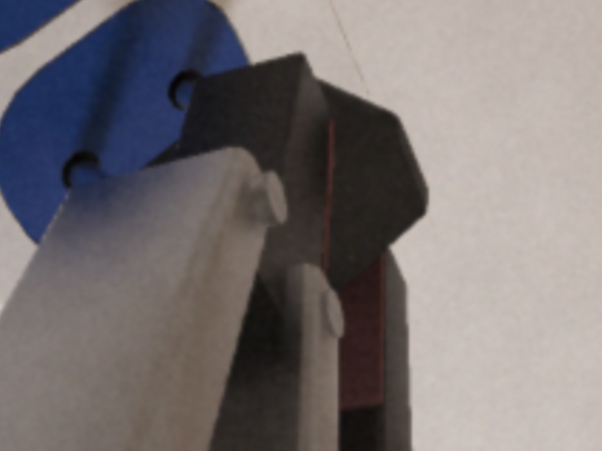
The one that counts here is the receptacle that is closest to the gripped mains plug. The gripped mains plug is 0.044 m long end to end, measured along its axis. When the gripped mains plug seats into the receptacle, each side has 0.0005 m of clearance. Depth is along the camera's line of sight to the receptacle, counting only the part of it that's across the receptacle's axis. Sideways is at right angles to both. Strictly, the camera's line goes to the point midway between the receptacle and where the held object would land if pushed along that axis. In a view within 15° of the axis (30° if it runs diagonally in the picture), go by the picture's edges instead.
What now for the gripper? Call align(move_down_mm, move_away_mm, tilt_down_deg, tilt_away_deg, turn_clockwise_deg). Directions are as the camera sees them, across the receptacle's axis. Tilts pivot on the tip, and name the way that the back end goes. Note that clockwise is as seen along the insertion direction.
align(-0.3, -0.2, 0, 0, 0)

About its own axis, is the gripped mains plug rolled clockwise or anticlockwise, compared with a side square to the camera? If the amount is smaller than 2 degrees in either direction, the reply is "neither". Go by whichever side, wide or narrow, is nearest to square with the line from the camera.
Clockwise
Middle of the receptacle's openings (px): (134, 129)
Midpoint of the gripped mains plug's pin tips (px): (135, 132)
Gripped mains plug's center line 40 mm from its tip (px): (307, 237)
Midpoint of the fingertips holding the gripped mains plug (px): (307, 190)
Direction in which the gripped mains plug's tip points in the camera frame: [-0.61, -0.34, 0.72]

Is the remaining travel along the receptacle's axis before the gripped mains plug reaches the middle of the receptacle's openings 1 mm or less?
Yes
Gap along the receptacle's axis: 0 mm
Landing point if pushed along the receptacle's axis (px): (134, 132)
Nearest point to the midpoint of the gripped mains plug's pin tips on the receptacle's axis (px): (135, 130)
